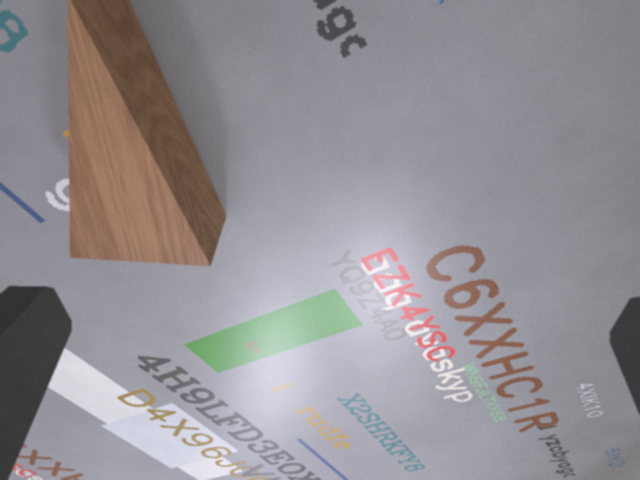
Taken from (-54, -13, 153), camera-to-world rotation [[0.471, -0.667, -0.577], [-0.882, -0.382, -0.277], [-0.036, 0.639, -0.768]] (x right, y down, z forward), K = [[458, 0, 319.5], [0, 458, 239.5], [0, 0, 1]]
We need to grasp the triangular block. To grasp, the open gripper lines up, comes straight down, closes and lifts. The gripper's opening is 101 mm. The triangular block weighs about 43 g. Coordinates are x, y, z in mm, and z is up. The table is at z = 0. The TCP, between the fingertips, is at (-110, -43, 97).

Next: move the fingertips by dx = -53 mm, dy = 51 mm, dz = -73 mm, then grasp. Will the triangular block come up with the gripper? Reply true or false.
true
